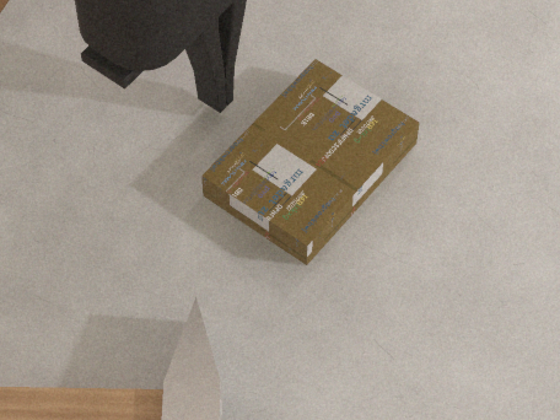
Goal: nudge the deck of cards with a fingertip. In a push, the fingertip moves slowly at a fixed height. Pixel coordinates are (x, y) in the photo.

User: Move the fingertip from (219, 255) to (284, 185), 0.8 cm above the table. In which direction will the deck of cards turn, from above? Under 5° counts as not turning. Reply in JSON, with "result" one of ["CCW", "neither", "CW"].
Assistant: {"result": "neither"}
